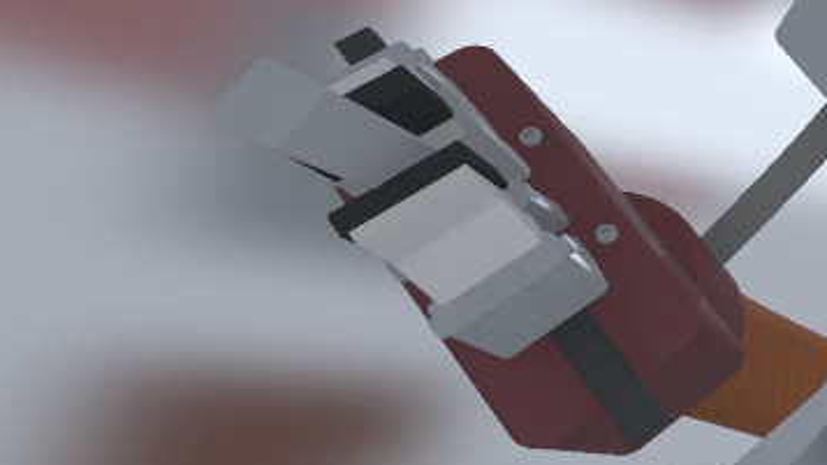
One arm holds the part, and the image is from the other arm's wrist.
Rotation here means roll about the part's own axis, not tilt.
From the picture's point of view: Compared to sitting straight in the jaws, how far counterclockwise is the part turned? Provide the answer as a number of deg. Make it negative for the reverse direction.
+22
